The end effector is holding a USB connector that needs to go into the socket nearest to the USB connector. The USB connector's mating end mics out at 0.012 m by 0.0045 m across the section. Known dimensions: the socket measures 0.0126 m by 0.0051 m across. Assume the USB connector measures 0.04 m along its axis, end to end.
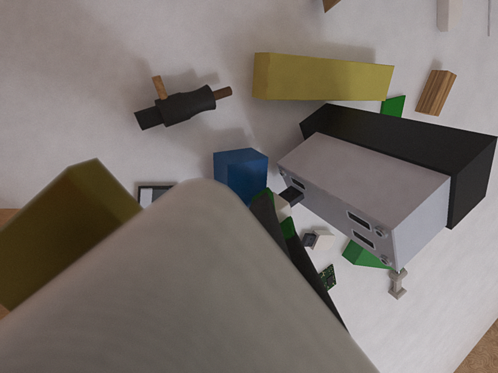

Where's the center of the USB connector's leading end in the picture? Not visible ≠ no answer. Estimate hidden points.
(297, 191)
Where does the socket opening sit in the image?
(297, 183)
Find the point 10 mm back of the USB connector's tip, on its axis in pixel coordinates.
(285, 200)
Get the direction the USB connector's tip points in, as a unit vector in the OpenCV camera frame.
[0.81, -0.54, 0.23]
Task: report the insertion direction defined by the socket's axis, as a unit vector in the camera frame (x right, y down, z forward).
[0.78, -0.60, 0.18]
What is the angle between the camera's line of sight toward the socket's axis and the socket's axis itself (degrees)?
71°
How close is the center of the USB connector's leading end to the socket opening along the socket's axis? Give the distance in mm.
2.3 mm
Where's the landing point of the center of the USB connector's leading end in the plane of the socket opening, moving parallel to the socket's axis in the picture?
(300, 189)
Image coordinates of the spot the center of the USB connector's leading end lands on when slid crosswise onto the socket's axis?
(294, 185)
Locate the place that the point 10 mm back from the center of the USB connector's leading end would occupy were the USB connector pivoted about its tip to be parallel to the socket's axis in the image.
(285, 201)
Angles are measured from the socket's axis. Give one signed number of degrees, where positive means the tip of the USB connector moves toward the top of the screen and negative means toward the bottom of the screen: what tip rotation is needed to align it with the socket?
4
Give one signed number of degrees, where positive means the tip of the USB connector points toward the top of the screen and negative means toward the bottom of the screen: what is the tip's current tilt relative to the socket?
-4
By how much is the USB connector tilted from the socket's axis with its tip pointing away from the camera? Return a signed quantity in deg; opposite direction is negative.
+4
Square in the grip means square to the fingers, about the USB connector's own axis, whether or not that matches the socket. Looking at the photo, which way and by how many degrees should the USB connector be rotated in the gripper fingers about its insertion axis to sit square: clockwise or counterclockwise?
counterclockwise, 26°
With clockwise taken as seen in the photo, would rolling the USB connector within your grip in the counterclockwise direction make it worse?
No
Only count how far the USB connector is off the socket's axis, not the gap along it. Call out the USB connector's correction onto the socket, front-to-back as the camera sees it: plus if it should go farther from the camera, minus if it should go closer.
-3.0 mm
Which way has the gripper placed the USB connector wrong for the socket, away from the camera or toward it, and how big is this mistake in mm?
Away from the camera, 3.0 mm.
